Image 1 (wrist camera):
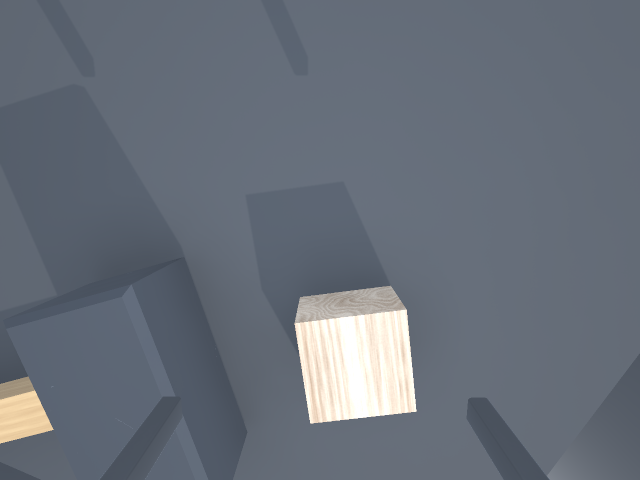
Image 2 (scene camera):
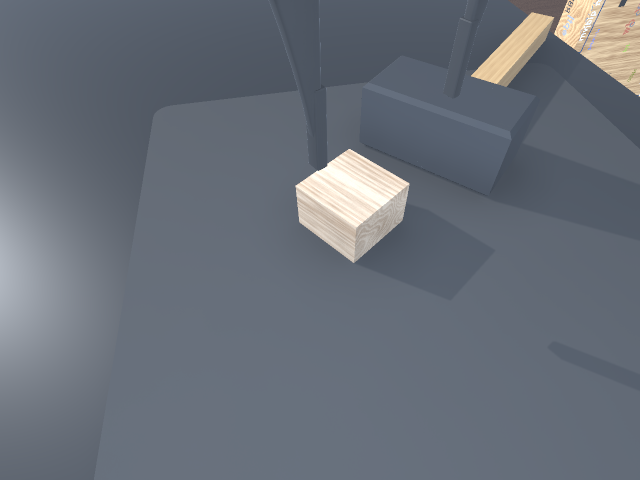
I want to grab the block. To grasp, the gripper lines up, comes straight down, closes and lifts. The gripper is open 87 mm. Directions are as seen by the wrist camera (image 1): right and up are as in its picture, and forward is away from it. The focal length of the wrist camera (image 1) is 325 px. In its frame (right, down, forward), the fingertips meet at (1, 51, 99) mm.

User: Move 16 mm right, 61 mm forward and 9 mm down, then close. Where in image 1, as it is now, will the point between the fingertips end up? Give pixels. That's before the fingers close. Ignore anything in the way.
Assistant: (354, 362)

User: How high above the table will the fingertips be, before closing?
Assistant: 13 mm

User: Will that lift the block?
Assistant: Yes.
